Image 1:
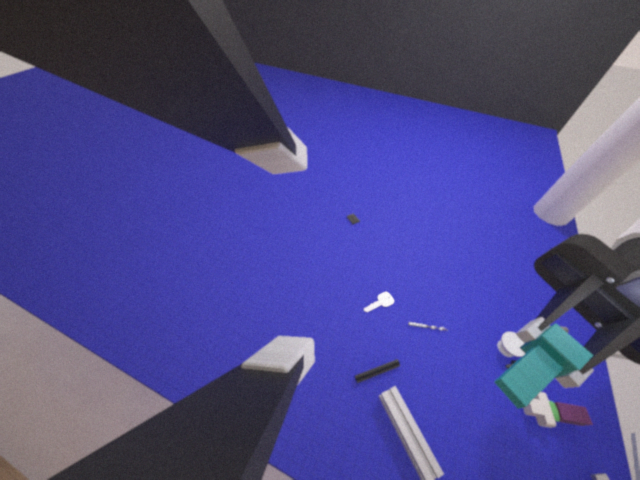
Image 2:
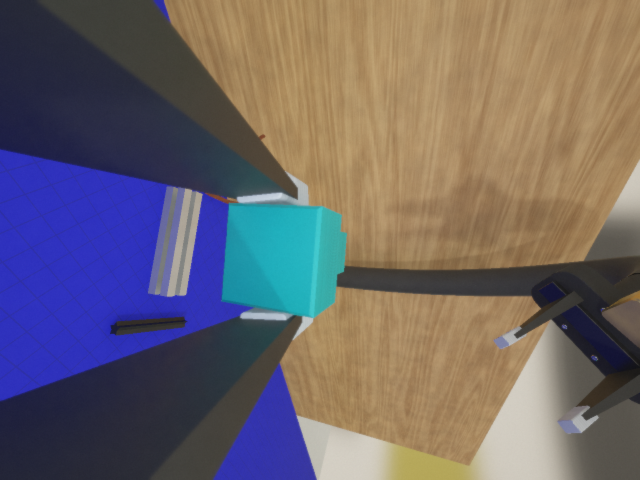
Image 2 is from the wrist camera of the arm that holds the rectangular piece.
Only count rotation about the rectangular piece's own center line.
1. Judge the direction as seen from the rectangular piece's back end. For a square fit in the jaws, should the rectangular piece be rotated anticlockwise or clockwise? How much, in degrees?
7 deg anticlockwise

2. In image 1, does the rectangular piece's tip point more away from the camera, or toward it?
toward

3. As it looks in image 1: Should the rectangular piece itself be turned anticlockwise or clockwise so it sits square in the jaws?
clockwise

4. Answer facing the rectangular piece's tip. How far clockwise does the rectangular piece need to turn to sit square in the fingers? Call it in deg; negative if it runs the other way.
7

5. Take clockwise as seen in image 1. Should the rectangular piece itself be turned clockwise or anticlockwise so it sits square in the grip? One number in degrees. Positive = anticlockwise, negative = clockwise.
-7
